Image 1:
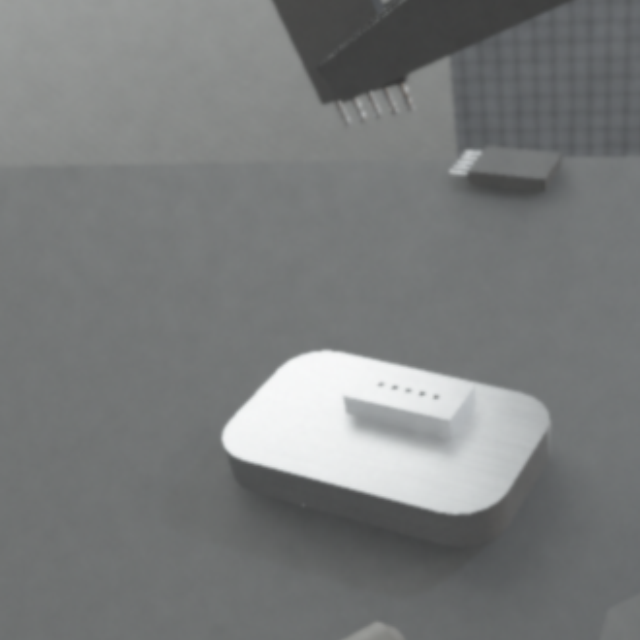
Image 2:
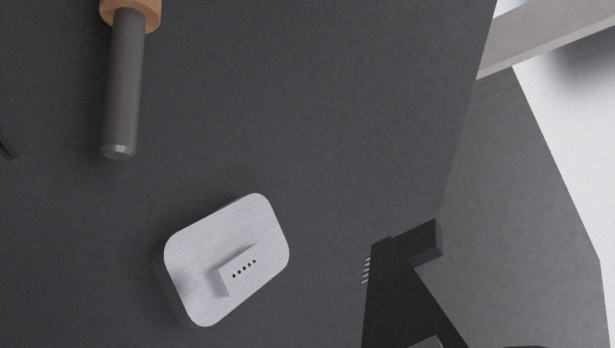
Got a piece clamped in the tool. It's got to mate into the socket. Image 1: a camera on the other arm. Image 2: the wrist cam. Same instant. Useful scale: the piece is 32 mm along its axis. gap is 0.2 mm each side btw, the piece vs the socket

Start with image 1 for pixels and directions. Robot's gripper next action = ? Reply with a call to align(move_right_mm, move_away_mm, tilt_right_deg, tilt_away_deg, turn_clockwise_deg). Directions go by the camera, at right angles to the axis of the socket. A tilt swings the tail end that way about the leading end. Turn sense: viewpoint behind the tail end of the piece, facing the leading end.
align(-1.2, -12.6, 16, 2, 14)
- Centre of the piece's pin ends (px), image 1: (379, 117)
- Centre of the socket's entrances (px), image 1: (408, 390)
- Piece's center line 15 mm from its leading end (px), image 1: (348, 48)
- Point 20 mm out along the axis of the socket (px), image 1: (398, 315)
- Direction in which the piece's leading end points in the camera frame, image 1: [0.34, 0.67, 0.66]
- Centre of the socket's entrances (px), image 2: (244, 268)
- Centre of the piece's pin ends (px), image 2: (363, 269)
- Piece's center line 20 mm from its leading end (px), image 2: (408, 249)
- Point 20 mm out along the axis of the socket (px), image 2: (274, 262)
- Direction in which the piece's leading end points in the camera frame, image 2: [-0.77, 0.47, 0.43]
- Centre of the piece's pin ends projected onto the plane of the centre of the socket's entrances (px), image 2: (262, 284)
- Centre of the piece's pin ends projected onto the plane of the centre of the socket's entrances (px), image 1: (409, 358)

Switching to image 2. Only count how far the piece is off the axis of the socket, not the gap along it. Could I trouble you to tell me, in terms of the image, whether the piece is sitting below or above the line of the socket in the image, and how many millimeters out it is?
Below, 8 mm

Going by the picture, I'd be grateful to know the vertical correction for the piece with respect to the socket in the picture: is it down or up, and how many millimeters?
Up, 8 mm
